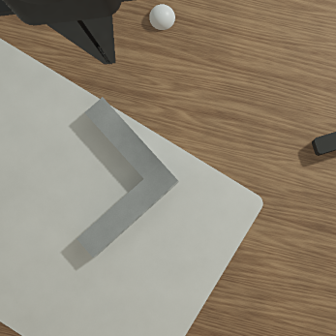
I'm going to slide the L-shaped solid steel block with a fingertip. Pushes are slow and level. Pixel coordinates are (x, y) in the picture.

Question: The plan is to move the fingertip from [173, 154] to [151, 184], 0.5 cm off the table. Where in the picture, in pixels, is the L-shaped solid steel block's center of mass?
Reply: [126, 177]

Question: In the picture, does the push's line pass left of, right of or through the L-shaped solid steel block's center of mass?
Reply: Right of it

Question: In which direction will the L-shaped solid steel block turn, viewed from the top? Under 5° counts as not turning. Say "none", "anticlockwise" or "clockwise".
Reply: clockwise
